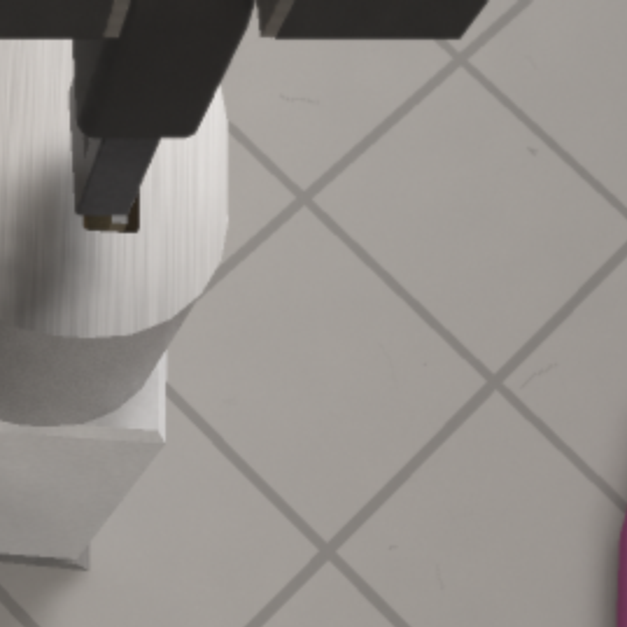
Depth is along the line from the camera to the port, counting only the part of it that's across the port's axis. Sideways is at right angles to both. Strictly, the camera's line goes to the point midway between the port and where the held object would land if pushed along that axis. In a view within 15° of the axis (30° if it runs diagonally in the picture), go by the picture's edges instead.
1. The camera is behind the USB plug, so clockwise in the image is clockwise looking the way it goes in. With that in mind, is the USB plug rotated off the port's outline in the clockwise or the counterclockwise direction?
It's rotated off in the counterclockwise direction.
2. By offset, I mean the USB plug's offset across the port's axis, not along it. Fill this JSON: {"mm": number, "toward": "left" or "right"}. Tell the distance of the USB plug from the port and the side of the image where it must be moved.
{"mm": 2, "toward": "right"}
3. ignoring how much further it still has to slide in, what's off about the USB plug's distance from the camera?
it's too close
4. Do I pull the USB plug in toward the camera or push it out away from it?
Push it out away from the camera, 2 mm.
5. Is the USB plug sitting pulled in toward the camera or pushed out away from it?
Pulled in toward the camera, 2 mm.
